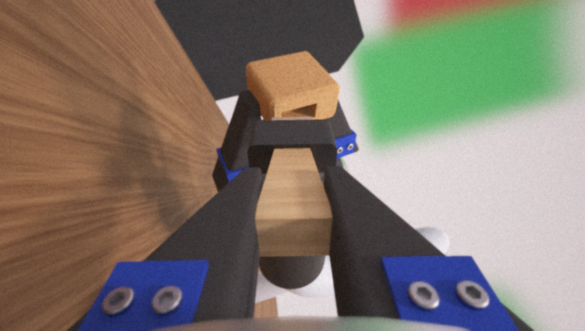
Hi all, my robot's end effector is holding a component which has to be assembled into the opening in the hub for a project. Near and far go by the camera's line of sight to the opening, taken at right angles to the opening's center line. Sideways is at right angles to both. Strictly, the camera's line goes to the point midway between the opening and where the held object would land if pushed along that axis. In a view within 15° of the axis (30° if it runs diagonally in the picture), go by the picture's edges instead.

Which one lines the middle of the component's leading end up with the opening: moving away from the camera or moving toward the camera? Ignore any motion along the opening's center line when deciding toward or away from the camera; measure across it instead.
away
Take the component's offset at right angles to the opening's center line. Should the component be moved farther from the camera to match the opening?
Yes
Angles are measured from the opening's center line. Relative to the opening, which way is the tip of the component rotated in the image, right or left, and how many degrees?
Right, 14 degrees
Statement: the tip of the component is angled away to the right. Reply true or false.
true
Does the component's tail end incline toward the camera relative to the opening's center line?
yes
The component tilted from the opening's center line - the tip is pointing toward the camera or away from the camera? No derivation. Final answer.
away
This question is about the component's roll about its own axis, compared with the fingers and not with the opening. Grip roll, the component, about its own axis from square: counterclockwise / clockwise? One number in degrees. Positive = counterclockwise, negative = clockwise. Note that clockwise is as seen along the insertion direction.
0
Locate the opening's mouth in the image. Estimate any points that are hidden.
(298, 115)
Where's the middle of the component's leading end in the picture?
(291, 124)
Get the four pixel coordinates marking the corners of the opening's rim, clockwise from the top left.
(281, 113), (316, 103), (314, 117), (281, 127)
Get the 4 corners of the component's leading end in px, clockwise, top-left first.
(272, 117), (310, 116), (310, 131), (273, 132)
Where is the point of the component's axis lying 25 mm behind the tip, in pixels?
(292, 154)
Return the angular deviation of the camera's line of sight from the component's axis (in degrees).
27
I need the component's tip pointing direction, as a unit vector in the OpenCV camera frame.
[-0.01, -0.58, 0.81]
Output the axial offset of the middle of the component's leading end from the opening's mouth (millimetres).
5.9
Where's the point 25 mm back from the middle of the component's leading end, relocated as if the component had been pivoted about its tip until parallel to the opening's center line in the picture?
(318, 162)
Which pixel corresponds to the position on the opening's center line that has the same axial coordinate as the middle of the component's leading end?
(304, 123)
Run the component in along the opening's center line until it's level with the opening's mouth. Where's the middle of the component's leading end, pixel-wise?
(286, 116)
